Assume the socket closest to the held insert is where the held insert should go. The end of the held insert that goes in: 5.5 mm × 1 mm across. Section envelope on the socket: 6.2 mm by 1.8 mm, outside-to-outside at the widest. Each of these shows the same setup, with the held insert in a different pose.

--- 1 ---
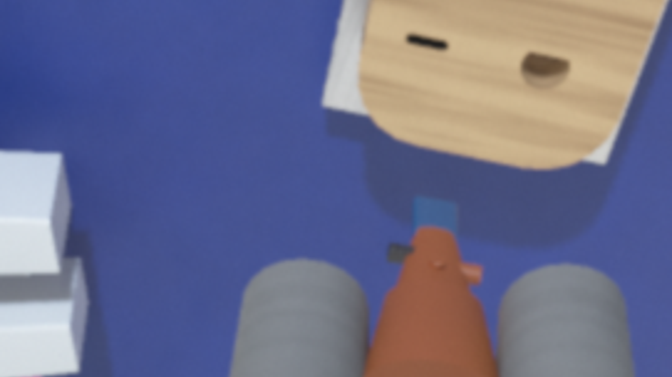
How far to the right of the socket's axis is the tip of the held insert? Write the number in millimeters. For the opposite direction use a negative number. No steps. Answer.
2
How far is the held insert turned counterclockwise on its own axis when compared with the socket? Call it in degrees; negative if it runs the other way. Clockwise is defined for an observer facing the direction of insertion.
2
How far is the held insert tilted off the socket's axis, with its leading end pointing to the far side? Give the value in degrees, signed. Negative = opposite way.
2
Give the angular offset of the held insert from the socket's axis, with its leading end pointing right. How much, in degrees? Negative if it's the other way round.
0
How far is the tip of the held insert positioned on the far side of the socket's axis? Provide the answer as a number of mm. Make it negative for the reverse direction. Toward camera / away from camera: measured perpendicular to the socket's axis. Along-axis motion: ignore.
0

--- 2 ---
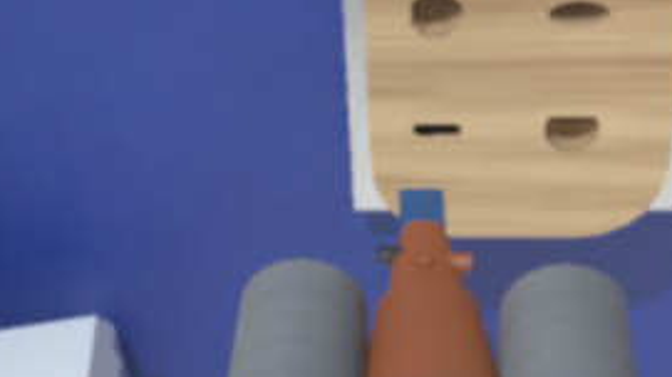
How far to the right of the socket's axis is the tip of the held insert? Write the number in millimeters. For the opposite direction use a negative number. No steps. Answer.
-2
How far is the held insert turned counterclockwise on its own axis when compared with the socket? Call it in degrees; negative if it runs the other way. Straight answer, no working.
-1
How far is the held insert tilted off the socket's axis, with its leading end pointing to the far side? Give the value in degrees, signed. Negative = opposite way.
-2
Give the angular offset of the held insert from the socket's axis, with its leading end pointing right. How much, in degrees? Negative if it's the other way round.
-3
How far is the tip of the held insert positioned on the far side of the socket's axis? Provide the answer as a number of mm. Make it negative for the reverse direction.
0

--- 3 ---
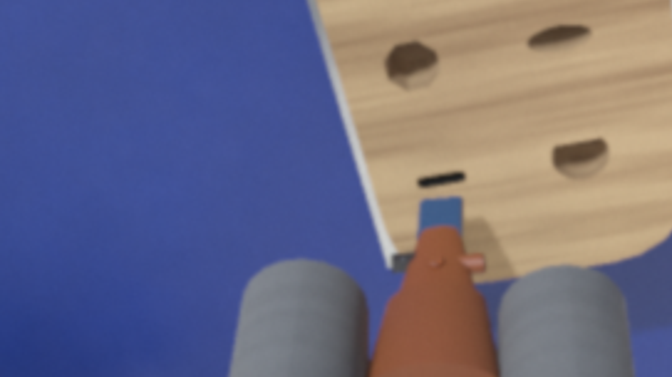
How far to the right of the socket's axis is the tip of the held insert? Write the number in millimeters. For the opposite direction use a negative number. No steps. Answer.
0
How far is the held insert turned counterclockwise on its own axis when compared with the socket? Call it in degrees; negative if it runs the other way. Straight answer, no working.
-4
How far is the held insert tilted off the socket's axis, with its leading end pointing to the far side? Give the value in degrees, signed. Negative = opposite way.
1
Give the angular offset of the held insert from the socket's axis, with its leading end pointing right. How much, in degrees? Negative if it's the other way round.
1
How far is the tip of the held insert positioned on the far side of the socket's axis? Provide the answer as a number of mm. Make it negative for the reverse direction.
0

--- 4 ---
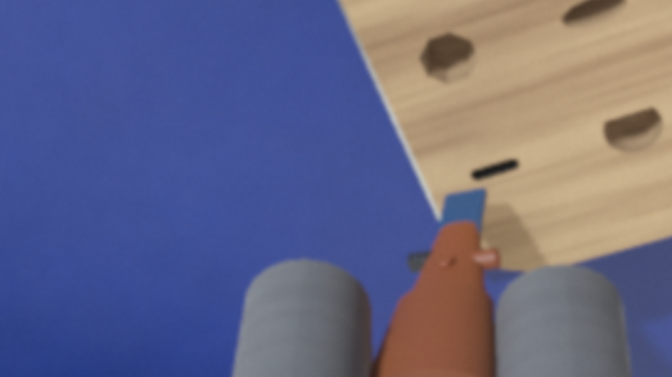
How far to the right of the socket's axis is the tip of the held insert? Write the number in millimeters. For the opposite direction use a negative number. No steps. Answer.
-4
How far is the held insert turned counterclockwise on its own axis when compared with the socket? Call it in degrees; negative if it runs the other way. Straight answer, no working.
-3
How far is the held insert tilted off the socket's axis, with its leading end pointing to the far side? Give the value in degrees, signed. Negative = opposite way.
-2
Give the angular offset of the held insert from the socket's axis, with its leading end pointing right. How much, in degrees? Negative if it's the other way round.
7
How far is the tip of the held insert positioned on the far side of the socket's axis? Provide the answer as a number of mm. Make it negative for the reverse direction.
1

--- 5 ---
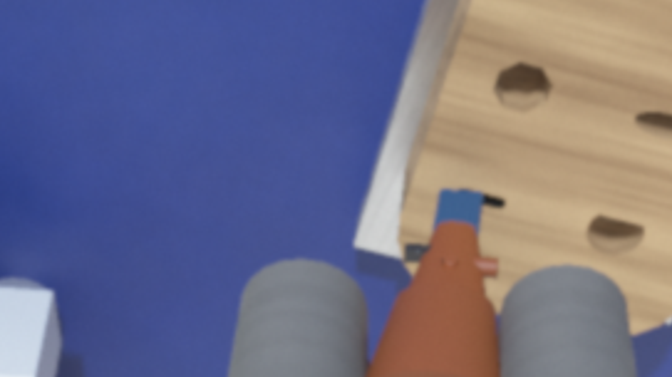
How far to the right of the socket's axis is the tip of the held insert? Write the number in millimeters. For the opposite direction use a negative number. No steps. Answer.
-2
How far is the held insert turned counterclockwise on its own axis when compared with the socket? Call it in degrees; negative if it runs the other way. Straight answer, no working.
15
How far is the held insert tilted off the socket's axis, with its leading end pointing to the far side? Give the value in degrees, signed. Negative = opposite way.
-2
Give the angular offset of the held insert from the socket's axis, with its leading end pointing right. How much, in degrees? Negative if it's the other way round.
3
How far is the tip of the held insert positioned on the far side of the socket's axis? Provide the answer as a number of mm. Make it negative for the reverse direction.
-1

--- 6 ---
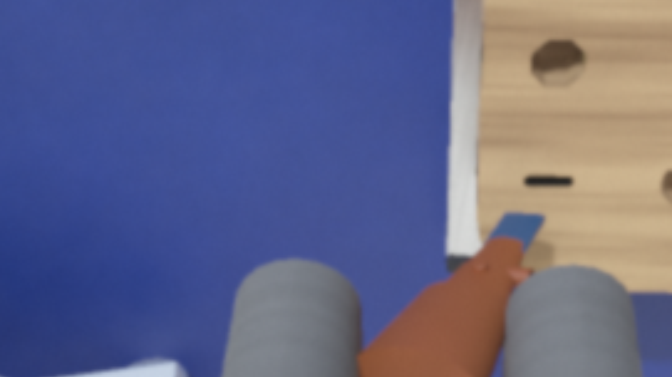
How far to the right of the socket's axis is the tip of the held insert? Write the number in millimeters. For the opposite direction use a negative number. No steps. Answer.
-3
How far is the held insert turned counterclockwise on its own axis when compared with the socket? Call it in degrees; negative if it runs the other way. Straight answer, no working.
10
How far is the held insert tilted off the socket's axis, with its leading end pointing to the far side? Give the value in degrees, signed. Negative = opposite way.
6
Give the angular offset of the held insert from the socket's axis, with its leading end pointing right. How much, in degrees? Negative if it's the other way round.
20
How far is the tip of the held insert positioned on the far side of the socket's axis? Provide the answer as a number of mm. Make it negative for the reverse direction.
2

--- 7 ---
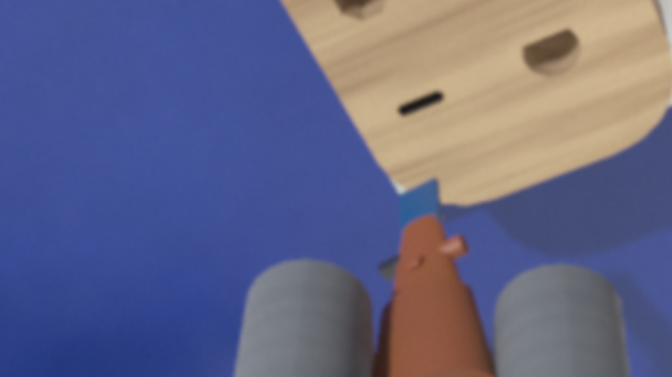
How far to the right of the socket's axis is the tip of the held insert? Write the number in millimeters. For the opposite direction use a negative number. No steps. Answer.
0
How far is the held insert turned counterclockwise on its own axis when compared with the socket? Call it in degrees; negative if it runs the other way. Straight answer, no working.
5
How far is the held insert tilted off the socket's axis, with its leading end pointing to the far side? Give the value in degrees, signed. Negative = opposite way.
-3
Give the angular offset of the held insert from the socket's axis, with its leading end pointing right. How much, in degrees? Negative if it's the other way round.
-3
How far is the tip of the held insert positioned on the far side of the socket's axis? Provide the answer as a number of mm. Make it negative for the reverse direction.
5

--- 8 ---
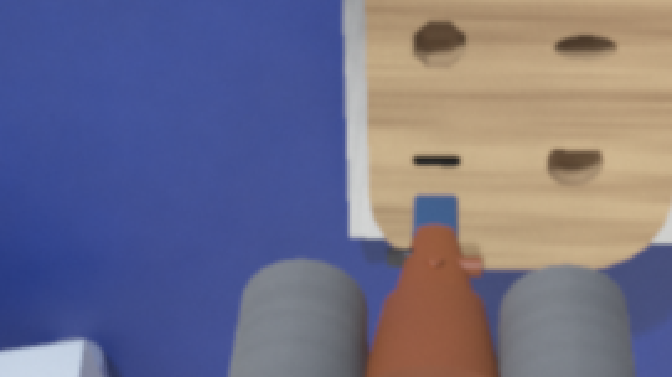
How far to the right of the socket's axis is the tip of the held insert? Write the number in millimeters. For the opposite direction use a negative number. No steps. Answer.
0
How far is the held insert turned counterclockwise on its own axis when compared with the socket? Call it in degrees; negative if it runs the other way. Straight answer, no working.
0
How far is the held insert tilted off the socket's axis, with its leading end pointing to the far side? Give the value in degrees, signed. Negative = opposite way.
0
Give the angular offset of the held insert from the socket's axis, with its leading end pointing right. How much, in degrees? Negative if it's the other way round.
0
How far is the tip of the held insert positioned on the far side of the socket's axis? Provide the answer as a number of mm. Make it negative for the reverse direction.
0
